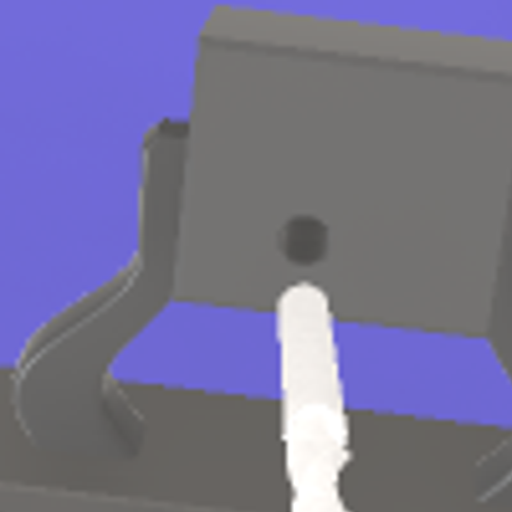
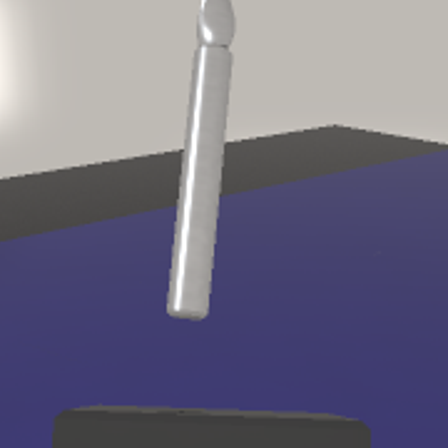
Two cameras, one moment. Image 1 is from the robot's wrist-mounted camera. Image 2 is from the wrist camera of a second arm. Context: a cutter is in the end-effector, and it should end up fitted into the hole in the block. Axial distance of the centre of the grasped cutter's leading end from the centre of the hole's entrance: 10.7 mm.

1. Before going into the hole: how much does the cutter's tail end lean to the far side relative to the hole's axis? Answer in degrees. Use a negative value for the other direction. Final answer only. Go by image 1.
-2
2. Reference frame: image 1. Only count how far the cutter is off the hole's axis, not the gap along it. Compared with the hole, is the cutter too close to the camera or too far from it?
Too far
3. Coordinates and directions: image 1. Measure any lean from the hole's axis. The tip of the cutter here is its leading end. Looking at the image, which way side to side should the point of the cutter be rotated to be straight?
Right
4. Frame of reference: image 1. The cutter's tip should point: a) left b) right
b
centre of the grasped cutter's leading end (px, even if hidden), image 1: [303, 307]
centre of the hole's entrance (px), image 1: [305, 240]
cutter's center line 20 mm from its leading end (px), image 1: [310, 381]
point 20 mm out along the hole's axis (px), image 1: [297, 307]
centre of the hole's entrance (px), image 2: [179, 411]
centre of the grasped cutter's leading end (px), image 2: [186, 316]
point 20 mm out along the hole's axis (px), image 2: [185, 241]
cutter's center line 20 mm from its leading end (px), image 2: [204, 147]
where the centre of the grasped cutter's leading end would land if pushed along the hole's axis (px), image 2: [183, 412]
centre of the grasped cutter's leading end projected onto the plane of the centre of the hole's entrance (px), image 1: [307, 271]
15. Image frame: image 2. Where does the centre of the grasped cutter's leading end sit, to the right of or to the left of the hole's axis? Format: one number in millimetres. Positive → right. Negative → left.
0.4
